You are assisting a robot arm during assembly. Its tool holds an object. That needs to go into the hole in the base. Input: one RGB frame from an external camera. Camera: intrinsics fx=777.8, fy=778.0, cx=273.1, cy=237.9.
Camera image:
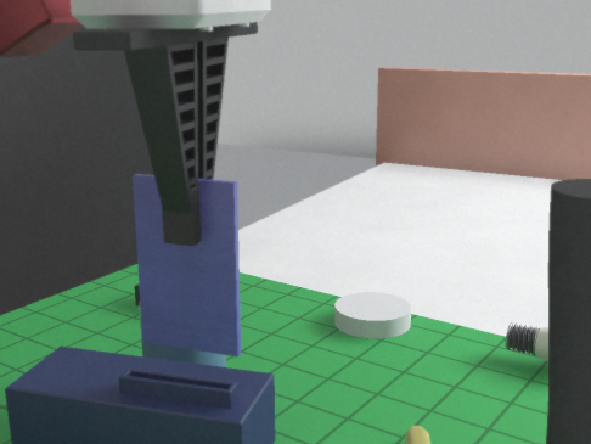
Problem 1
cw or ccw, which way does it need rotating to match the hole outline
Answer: ccw
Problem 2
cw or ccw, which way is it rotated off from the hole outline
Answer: cw
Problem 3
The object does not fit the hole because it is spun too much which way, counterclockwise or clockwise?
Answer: clockwise
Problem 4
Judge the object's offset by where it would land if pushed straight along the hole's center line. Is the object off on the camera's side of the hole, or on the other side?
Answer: the other side
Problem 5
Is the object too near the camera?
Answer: No
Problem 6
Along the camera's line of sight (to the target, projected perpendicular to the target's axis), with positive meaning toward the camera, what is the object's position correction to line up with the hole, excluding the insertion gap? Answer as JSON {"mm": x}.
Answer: {"mm": 4.6}
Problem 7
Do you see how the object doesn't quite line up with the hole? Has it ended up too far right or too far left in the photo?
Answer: It's ended up too far right.
